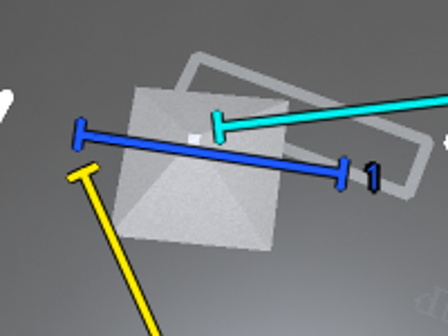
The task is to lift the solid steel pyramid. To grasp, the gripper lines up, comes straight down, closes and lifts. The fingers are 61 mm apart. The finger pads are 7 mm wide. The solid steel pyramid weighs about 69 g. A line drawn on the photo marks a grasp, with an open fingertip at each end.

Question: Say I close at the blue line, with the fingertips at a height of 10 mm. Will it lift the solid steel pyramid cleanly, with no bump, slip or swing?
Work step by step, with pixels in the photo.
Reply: Open fingertips: (79, 134) and (342, 173)
Way in: clear.
The fingers overlap it by 7 mm from their tips.
They meet a corner or a slope.
That's too steep for friction to hold.
Answer: No
